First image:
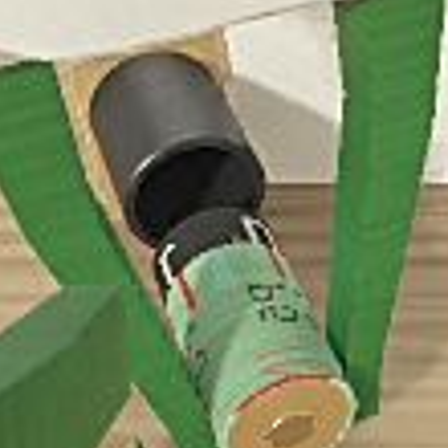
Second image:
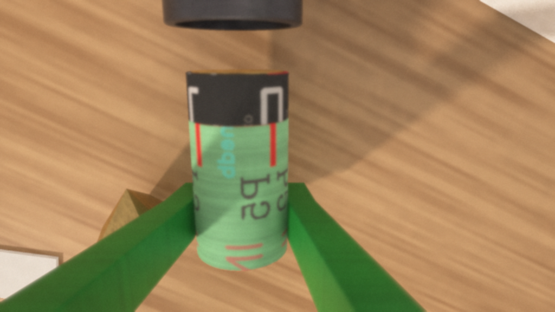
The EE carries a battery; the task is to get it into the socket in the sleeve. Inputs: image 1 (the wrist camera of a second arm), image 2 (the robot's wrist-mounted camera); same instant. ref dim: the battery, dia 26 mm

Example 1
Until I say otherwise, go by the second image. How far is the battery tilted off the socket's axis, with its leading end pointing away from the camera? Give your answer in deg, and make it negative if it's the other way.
0
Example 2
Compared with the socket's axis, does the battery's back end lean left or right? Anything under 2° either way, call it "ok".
ok
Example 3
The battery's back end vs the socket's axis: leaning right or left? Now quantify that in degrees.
0°
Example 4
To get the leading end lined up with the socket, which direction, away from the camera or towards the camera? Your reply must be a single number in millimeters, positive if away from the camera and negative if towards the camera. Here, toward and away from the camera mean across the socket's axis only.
-7.8
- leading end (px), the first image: (214, 255)
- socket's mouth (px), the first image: (196, 198)
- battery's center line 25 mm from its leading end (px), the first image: (249, 334)
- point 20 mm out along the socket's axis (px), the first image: (223, 256)
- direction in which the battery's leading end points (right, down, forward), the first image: [-0.41, -0.59, 0.69]
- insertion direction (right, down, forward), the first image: [-0.41, -0.59, 0.70]
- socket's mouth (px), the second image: (234, 25)
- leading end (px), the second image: (237, 70)
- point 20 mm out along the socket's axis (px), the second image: (237, 113)
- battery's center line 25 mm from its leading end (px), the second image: (240, 164)
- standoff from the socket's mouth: 10.2 mm
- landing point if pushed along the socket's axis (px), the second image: (236, 28)
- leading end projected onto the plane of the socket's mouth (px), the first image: (201, 226)
